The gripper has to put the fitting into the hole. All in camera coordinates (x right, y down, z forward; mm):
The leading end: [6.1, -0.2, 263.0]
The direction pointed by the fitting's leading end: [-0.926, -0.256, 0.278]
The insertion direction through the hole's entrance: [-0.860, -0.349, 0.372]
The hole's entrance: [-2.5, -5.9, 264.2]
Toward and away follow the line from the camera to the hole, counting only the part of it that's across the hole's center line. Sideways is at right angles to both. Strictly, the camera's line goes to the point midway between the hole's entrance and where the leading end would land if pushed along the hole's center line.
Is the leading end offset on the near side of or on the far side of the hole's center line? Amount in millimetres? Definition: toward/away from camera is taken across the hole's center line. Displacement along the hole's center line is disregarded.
3 mm to the far side
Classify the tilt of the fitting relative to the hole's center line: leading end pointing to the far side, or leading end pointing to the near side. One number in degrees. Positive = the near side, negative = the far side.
6
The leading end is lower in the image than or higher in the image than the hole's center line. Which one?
Lower
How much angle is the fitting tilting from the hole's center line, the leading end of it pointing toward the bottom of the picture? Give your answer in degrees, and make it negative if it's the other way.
6
